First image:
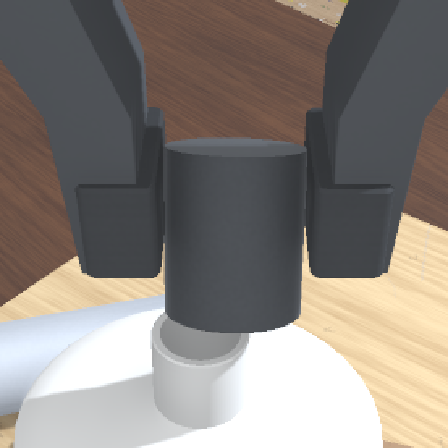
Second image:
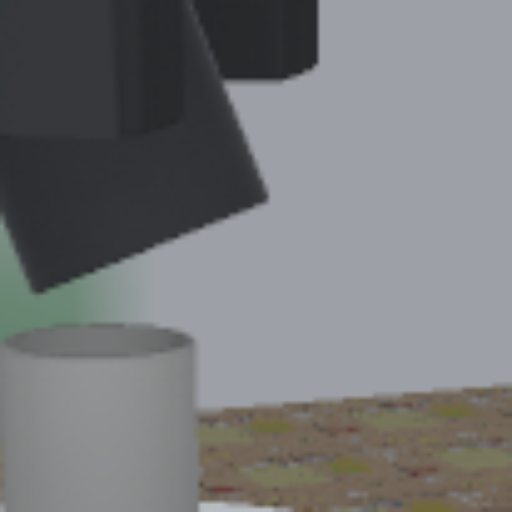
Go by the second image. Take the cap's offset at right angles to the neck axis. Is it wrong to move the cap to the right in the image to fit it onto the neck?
Yes
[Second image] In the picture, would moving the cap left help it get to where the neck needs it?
Yes
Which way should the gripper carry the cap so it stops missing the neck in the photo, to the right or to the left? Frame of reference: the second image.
It should carry it to the left.
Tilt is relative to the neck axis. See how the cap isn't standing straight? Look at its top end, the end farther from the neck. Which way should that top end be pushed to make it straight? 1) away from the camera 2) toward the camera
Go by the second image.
2
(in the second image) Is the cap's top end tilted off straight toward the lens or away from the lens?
Away from the lens, 9 degrees.
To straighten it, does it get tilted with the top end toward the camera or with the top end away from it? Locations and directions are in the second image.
Top toward
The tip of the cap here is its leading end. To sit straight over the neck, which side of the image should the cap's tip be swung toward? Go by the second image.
Left
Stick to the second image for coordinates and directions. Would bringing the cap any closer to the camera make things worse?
No
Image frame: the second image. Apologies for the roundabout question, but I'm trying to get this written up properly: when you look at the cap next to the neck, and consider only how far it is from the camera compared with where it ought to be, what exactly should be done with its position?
Move it closer to the camera
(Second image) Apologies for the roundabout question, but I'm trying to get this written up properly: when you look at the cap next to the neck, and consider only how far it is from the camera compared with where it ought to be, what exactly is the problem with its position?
It's too far from the camera
